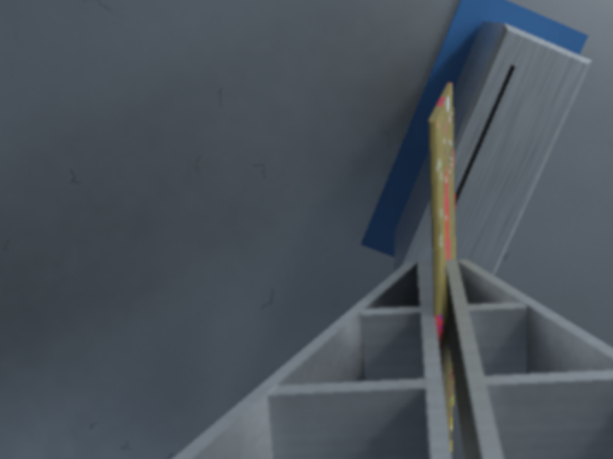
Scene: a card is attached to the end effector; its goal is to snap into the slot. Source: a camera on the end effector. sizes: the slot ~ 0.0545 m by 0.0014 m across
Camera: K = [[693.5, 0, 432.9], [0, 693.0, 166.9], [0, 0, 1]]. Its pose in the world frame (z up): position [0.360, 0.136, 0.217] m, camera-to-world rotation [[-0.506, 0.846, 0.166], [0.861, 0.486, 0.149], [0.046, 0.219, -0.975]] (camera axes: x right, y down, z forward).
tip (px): [452, 195]
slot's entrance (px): [472, 160]
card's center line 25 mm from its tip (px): [450, 221]
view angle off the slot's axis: 13°
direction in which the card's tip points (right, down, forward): [0.05, -0.17, 0.98]
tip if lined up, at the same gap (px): [481, 178]
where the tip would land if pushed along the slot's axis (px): [446, 175]
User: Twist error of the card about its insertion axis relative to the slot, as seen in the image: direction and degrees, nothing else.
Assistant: counterclockwise 24°
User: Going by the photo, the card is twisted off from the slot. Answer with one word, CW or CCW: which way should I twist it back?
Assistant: CW
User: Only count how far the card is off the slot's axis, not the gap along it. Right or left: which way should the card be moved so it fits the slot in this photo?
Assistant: right
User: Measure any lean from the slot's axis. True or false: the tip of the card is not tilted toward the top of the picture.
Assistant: True
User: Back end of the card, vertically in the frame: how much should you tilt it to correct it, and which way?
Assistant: 3°, down
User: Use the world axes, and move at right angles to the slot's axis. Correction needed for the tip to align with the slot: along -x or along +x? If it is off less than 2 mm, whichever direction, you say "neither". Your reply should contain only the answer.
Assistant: -x
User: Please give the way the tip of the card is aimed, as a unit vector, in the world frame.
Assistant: [0.00, 0.11, -0.99]
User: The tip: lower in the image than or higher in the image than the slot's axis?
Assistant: lower
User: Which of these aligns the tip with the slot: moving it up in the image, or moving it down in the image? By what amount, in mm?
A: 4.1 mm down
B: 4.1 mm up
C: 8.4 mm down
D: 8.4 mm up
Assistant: B
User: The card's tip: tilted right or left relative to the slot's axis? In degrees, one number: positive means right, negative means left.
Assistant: 5
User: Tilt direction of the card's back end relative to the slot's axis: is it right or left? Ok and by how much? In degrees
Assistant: 5° left
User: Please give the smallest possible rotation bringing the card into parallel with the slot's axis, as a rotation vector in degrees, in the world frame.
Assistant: [-6, 0, 0]
